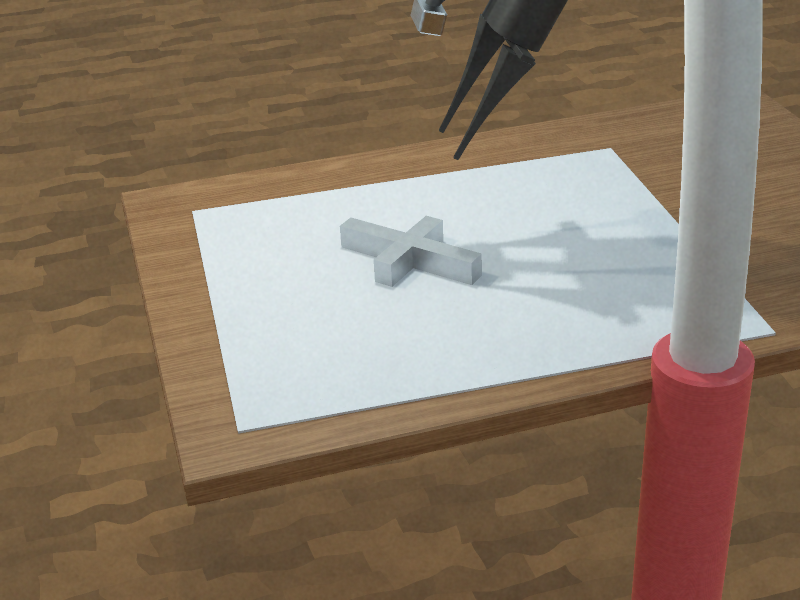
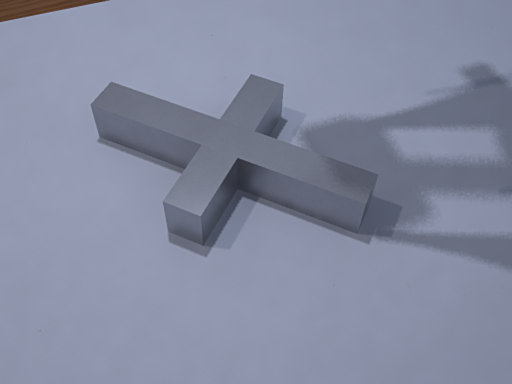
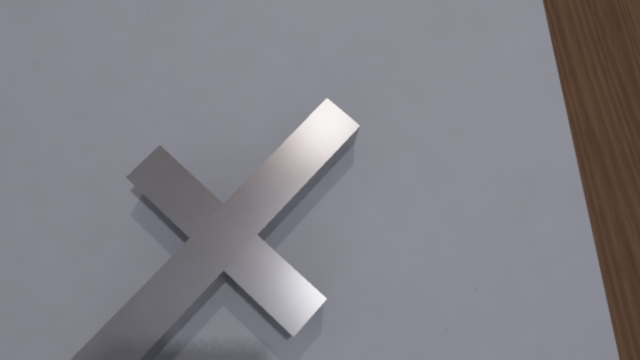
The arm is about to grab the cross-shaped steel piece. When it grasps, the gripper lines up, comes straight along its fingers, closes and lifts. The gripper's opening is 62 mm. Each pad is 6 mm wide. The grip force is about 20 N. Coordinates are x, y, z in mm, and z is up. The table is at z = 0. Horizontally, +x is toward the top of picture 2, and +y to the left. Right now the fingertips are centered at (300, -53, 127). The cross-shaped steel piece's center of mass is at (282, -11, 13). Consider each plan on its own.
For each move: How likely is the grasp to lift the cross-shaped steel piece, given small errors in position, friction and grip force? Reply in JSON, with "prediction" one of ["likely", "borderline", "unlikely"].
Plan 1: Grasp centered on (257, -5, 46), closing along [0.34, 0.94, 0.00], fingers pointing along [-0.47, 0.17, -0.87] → {"prediction": "unlikely"}
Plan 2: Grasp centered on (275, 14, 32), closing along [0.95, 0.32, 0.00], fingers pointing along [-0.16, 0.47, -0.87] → {"prediction": "unlikely"}
